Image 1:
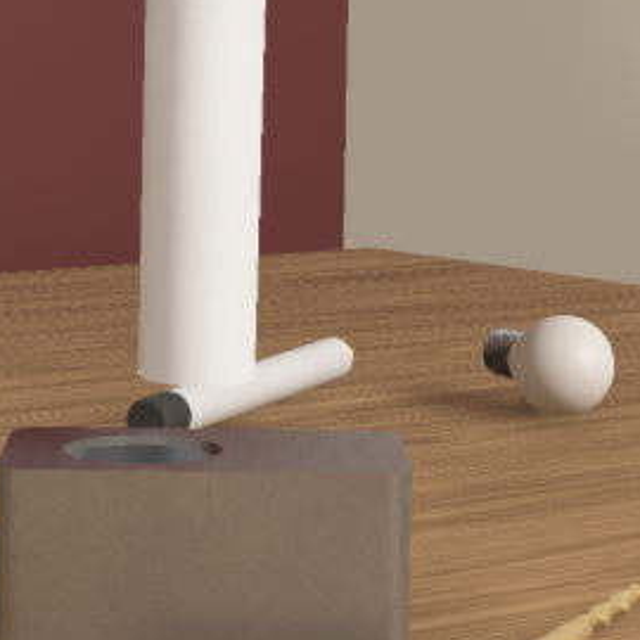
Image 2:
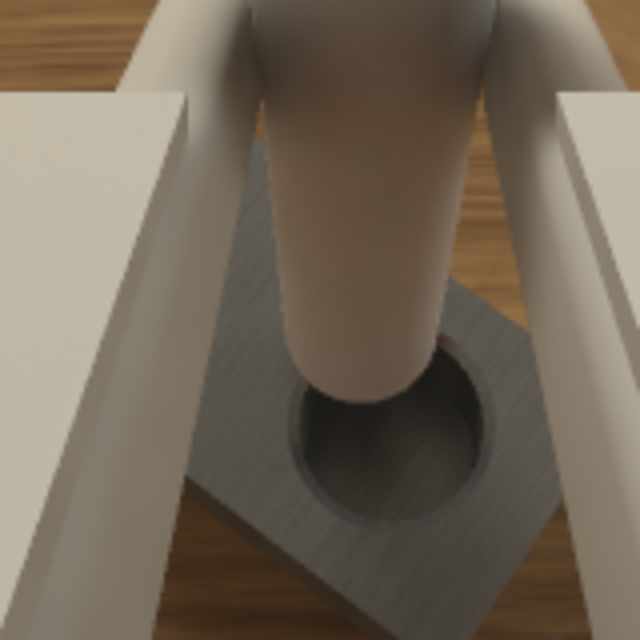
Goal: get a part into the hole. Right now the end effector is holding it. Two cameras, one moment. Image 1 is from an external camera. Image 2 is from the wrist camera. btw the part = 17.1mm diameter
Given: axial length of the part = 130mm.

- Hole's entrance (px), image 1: (142, 448)
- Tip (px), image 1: (196, 375)
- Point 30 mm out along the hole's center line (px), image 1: (144, 248)
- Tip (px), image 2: (361, 325)
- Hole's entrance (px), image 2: (391, 422)
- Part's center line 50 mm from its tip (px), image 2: (366, 187)
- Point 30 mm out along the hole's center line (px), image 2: (393, 376)
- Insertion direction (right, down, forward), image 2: [0.00, 0.41, 0.91]
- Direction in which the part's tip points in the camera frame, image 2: [-0.01, 0.45, 0.89]
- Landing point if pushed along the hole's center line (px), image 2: (361, 346)
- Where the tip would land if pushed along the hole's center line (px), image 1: (195, 455)
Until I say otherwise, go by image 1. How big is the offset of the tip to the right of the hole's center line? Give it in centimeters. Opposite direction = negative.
0.78
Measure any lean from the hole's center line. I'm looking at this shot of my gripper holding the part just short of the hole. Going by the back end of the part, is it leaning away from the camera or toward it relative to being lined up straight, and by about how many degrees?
Toward the camera, 2.5°
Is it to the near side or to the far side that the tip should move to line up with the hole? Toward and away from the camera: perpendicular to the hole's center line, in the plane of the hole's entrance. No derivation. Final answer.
Far side
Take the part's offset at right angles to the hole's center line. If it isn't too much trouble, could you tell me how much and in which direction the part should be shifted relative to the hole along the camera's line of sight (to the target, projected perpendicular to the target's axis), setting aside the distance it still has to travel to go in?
5.3 mm away from the camera
